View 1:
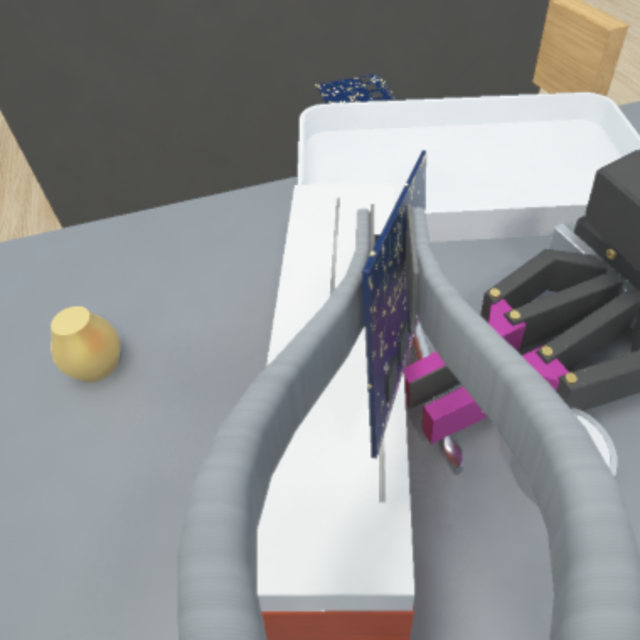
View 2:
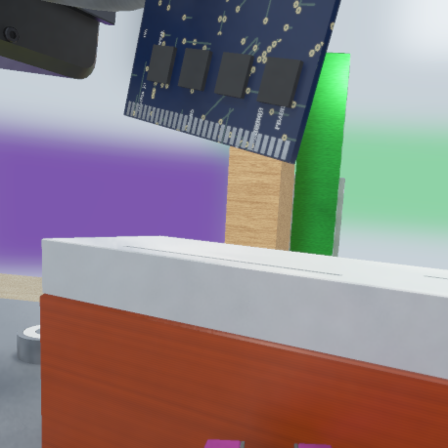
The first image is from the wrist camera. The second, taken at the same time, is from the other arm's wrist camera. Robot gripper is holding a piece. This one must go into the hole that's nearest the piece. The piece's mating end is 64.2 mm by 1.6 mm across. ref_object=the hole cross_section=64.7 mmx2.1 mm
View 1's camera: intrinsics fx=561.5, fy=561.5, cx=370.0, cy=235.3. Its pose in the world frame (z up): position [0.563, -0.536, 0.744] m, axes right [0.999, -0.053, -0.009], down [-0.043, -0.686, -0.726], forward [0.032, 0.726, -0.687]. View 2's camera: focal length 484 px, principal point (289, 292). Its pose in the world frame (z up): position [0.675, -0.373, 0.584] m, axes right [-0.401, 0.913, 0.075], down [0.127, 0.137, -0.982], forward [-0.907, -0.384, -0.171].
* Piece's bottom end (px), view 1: (401, 370)
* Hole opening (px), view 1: (381, 404)
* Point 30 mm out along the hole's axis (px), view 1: (381, 353)
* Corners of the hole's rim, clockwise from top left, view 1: (377, 329), (382, 329), (386, 500), (379, 500)
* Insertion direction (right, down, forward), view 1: [0.01, 0.73, 0.69]
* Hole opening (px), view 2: (221, 259)
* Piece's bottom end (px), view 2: (194, 135)
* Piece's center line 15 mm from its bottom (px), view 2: (210, 69)
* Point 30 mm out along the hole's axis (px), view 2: (227, 135)
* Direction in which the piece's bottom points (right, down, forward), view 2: [-0.28, 0.93, 0.24]
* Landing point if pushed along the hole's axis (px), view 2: (190, 258)
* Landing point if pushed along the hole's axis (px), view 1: (398, 418)
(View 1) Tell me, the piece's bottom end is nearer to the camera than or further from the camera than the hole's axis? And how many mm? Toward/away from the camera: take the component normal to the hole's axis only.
4.9 mm nearer
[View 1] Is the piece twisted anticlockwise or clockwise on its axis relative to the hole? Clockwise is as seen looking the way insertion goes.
Clockwise
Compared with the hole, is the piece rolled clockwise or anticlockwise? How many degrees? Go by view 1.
15 degrees clockwise
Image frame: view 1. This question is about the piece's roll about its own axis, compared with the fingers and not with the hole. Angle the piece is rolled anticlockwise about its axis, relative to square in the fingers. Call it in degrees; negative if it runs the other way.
-15
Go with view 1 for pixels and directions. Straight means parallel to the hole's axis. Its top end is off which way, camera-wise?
Away from the camera.
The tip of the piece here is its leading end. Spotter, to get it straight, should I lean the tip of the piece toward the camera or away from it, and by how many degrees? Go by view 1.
Away from the camera, 13°
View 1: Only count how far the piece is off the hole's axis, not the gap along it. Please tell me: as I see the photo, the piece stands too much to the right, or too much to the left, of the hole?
Too much to the right
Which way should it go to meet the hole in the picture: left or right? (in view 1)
Left
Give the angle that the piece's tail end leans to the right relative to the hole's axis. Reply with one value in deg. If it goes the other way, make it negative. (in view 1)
-2
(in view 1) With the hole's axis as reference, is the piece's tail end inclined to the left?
Yes
